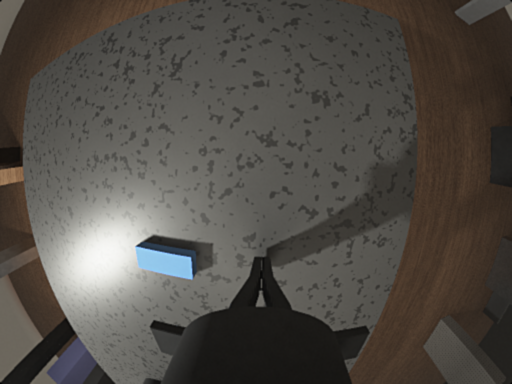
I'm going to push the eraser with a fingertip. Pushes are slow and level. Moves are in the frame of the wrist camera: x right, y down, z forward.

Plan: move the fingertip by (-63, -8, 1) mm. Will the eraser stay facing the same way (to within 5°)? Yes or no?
No

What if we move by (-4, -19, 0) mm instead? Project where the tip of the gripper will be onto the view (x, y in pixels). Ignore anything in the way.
(257, 244)
